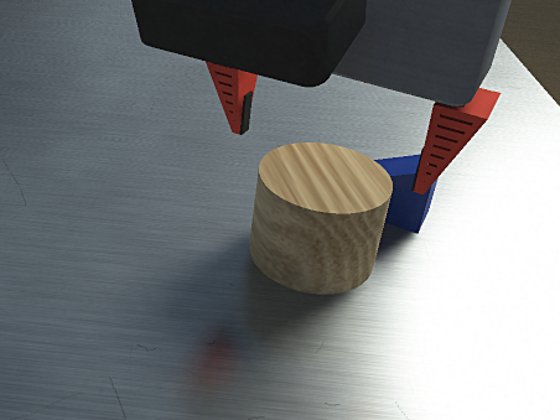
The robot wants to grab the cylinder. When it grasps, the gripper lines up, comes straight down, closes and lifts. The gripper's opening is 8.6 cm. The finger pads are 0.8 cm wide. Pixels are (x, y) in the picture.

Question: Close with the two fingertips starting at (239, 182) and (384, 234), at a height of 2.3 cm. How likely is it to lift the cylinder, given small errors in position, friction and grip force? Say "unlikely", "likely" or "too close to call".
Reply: too close to call
